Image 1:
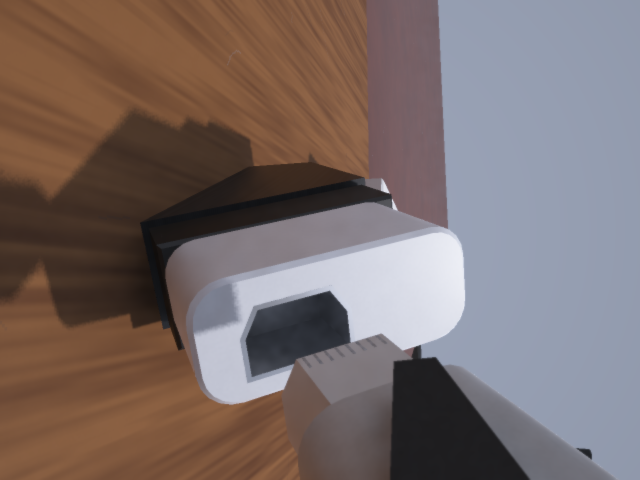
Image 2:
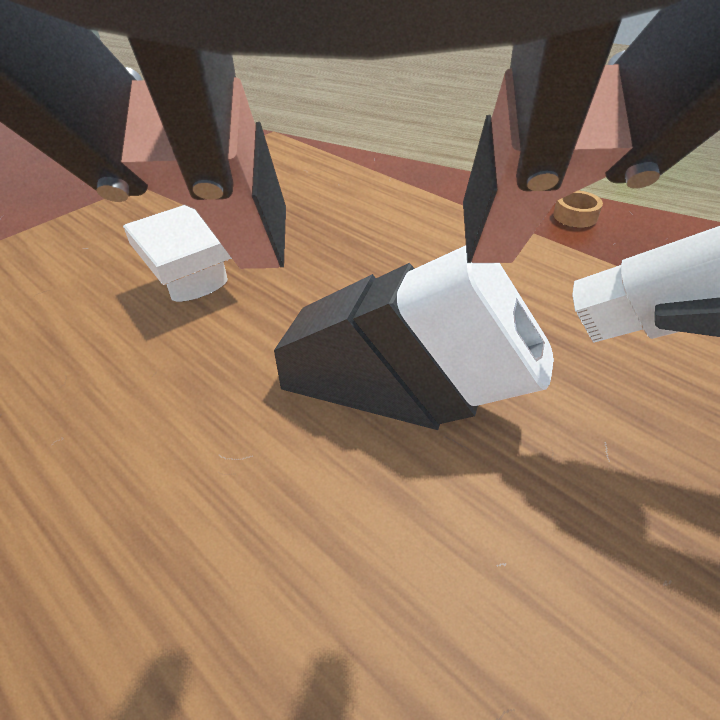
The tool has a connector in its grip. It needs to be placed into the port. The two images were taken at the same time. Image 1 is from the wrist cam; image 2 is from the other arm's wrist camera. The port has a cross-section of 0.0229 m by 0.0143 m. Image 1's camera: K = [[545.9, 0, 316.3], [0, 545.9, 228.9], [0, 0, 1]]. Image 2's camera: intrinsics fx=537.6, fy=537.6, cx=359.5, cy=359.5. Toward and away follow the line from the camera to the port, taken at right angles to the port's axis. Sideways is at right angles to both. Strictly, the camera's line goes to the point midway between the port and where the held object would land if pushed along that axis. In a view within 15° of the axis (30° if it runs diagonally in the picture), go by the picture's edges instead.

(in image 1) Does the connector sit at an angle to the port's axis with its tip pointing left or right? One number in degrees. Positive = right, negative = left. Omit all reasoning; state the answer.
0
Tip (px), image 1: [343, 381]
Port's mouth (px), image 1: [298, 331]
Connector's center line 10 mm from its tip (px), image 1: [370, 411]
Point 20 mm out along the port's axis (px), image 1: [337, 374]
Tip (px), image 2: [585, 315]
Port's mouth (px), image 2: [528, 333]
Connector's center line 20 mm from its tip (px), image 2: [642, 298]
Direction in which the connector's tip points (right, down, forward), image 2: [-0.74, 0.25, 0.63]
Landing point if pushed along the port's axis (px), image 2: [528, 333]
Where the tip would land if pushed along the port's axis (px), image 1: [298, 331]
